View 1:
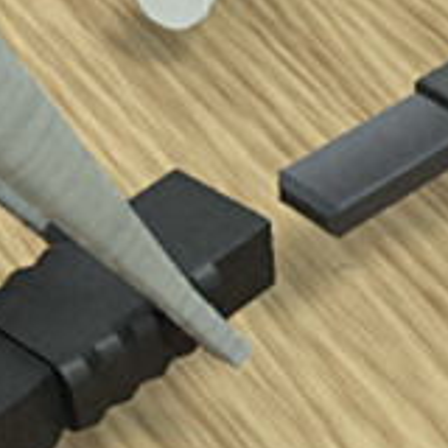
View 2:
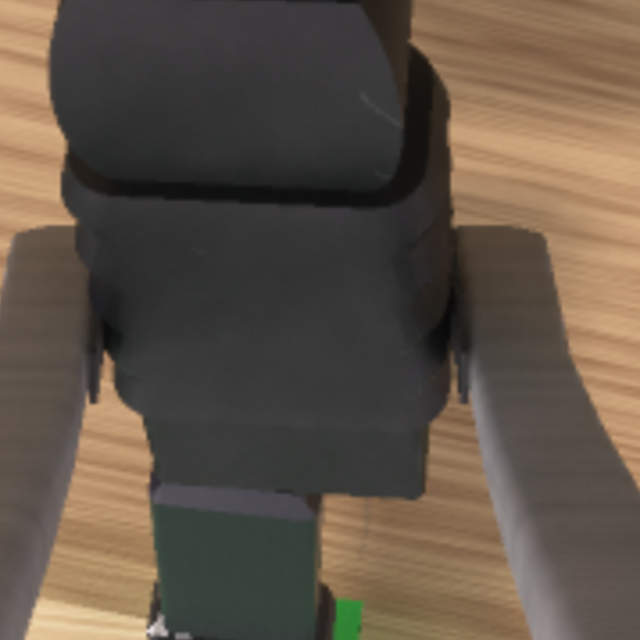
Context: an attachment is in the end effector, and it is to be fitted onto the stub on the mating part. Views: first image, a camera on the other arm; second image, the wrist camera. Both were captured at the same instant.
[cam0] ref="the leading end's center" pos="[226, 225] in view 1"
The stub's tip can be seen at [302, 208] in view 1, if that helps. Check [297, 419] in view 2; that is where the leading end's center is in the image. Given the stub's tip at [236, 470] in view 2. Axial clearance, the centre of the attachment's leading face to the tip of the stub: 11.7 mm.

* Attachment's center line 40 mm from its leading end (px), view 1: [37, 359]
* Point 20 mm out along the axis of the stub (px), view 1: [207, 265]
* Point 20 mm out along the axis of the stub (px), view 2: [232, 363]
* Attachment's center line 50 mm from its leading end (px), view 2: [242, 53]
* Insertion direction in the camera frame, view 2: [0.00, 0.60, 0.80]
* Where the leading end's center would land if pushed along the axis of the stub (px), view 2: [296, 479]
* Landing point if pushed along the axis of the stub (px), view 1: [280, 193]

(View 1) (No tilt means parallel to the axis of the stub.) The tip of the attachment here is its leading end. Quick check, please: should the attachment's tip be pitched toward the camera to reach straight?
Yes

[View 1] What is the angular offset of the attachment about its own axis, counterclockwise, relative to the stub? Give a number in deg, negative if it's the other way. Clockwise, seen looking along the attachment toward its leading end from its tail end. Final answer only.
1.1

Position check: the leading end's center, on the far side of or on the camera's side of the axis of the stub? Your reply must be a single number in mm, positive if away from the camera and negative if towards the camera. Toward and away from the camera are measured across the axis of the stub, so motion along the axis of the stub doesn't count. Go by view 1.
3.5

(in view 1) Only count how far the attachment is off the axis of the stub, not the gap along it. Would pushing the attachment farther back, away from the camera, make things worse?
Yes

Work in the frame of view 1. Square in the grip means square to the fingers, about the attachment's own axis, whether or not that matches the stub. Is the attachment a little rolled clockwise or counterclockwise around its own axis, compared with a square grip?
Clockwise
